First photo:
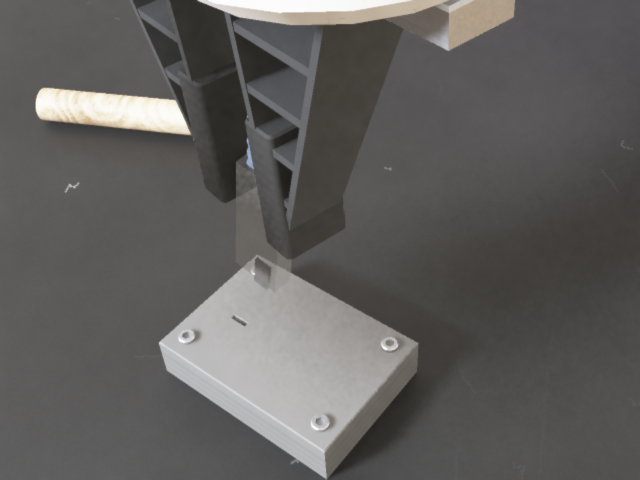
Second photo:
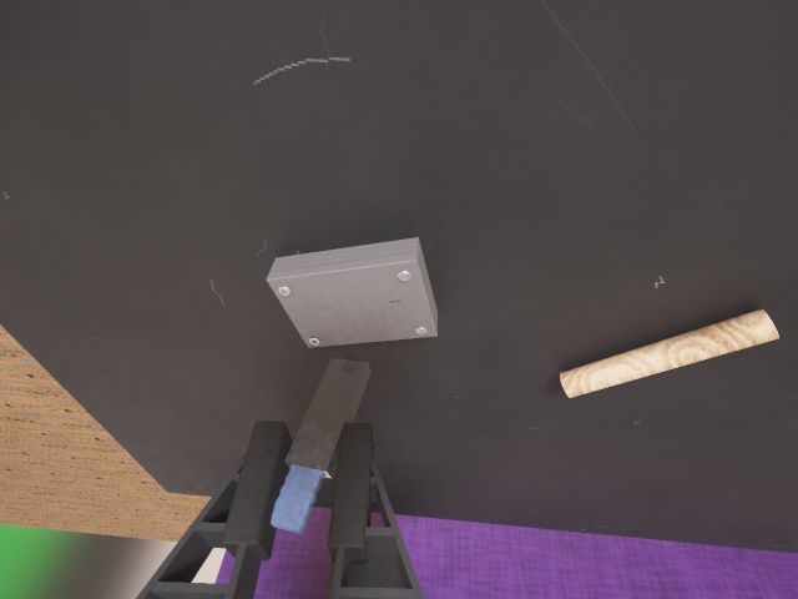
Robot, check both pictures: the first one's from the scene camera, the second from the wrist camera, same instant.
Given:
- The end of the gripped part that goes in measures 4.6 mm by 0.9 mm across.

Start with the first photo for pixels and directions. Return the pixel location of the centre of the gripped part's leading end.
(262, 284)

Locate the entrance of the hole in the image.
(239, 320)

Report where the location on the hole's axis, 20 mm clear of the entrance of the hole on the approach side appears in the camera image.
(230, 271)

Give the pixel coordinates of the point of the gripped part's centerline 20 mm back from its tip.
(264, 235)

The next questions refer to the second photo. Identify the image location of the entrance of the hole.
(393, 302)

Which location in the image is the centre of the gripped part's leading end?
(357, 350)

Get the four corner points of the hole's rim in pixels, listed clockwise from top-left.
(386, 301), (399, 300), (399, 302), (387, 304)

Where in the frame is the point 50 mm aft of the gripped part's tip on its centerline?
(296, 498)

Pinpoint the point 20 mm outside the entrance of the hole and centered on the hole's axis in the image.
(388, 344)

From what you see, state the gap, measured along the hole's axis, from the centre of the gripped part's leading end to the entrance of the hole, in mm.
21.8 mm

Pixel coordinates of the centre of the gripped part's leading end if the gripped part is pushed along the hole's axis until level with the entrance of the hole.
(365, 305)

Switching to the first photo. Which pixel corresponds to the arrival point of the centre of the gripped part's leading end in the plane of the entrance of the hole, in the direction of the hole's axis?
(269, 338)

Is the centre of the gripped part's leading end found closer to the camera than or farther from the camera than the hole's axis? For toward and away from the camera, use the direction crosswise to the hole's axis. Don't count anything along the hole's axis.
Closer

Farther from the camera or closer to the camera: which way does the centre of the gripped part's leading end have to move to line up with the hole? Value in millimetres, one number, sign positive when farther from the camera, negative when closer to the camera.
8.1

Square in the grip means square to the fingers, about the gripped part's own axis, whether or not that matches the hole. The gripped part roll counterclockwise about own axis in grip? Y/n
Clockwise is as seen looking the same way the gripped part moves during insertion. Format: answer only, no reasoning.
Yes

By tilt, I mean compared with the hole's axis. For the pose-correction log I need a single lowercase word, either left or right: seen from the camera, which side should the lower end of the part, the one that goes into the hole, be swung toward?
right

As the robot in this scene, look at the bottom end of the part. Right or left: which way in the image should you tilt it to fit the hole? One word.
right

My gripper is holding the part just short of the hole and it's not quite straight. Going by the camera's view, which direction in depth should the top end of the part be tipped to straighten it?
Away from the camera

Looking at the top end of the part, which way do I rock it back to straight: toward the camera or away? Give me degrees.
Away from the camera, 8°

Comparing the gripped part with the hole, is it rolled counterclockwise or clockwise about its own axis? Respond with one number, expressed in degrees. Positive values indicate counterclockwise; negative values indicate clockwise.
-3

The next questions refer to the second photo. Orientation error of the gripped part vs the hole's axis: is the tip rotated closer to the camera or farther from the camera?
Closer

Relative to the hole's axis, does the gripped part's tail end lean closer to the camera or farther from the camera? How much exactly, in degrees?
Farther, 3°

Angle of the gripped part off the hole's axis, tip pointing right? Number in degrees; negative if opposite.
10

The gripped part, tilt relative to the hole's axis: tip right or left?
Right
